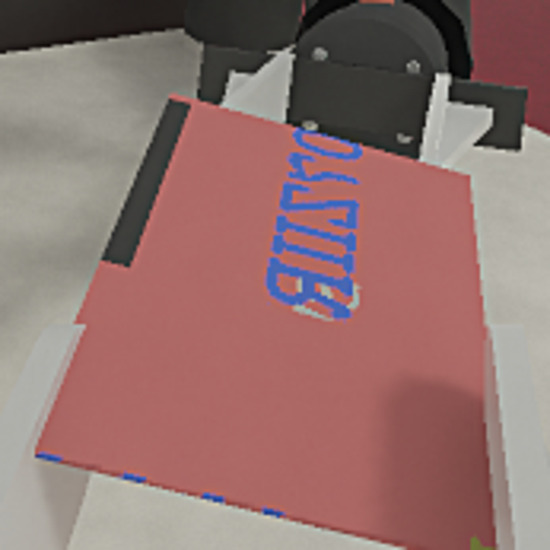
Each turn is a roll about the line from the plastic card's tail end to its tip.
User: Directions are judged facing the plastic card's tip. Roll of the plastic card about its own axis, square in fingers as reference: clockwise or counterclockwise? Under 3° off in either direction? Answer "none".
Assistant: counterclockwise

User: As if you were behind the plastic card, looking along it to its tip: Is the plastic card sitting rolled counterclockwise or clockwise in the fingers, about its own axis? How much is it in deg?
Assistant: 17° clockwise

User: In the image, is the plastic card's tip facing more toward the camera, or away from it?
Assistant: away

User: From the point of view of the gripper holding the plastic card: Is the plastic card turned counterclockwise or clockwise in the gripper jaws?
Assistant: clockwise
